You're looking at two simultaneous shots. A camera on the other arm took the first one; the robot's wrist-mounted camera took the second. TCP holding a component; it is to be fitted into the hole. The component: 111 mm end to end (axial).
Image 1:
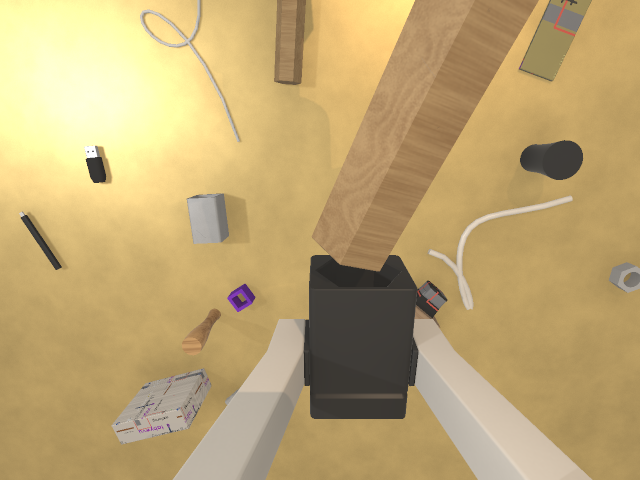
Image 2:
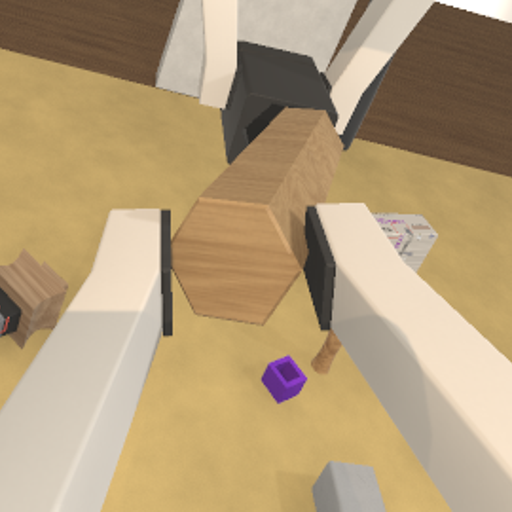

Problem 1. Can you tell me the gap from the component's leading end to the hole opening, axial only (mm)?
10.9 mm
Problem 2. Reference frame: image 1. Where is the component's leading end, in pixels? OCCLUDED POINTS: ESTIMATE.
[349, 246]
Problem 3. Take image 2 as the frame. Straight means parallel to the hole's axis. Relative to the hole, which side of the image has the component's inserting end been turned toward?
Right
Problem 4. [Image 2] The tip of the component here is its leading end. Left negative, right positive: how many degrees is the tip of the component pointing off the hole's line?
11°
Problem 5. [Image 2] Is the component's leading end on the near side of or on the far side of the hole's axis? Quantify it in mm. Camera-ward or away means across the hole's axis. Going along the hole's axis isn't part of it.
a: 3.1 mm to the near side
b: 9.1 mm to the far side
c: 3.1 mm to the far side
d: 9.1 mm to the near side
a
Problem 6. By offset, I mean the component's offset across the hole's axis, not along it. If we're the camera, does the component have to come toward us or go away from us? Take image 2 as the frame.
away from us
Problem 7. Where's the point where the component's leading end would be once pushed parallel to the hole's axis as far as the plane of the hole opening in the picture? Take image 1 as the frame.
[348, 277]
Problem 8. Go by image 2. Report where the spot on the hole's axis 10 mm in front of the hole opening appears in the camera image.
[286, 154]
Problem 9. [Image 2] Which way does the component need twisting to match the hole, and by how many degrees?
Clockwise, 15°
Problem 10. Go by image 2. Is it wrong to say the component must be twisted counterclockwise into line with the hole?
Yes
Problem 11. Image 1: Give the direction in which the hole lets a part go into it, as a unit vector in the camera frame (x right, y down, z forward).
[0.00, 0.95, 0.32]
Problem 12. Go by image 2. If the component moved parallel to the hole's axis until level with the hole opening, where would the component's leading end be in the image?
[298, 126]
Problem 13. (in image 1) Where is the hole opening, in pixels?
[359, 270]
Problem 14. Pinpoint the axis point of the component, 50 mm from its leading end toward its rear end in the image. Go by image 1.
[429, 88]
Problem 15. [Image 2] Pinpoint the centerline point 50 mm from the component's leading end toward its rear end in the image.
[281, 179]
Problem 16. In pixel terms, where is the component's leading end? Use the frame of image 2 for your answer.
[304, 142]
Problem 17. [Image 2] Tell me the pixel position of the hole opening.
[282, 139]
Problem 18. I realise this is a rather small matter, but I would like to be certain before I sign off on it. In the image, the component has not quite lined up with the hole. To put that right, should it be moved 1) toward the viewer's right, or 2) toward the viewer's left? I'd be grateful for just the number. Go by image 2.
2
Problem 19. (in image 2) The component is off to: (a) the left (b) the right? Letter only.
b
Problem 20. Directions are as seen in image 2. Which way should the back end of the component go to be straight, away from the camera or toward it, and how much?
Away from the camera, 22 degrees.
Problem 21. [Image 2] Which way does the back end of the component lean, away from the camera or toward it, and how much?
Toward the camera, 22 degrees.
